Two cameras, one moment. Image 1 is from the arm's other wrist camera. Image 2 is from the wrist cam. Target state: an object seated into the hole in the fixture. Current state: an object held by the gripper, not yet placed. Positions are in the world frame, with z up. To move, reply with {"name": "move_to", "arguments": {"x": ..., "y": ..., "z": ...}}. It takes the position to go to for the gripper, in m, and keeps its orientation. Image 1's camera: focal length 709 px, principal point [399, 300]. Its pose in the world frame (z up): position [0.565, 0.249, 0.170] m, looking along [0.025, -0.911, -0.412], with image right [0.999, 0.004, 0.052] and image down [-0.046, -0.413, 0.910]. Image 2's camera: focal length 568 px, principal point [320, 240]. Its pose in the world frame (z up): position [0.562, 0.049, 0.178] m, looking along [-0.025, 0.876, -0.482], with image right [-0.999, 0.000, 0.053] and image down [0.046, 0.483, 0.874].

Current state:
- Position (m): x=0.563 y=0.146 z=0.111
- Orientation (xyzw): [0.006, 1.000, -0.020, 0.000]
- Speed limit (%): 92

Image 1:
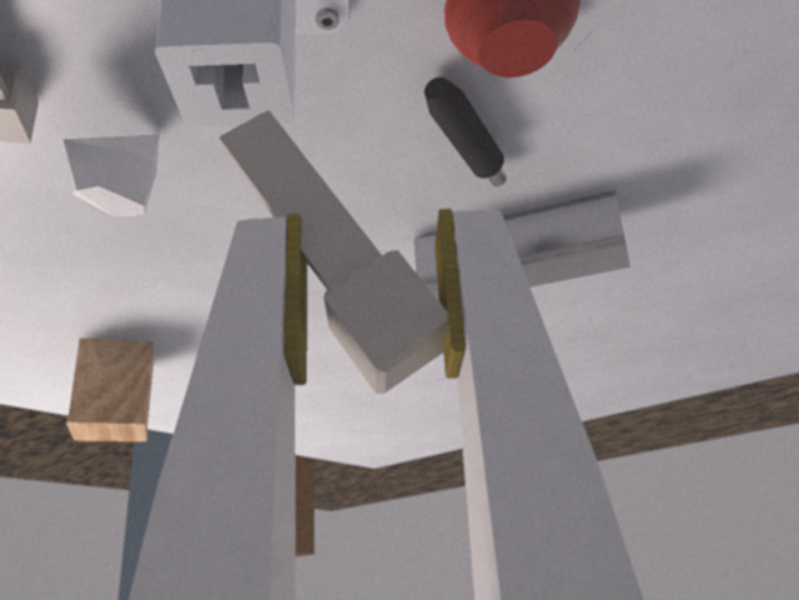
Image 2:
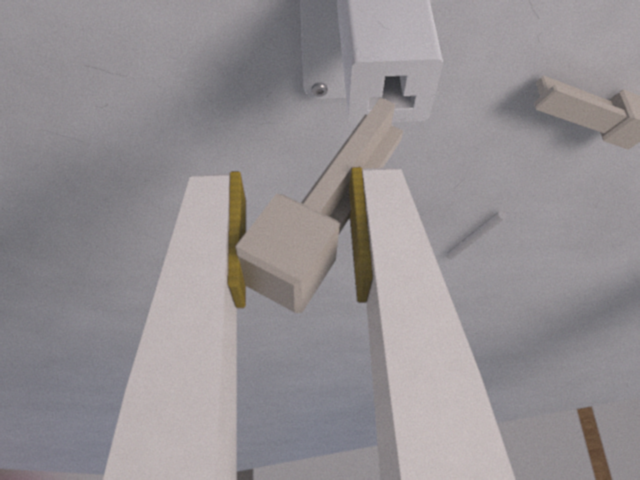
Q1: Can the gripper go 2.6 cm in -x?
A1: {"name": "move_to", "arguments": {"x": 0.537, "y": 0.146, "z": 0.111}}
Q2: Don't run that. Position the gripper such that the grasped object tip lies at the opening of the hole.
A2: {"name": "move_to", "arguments": {"x": 0.560, "y": 0.149, "z": 0.102}}
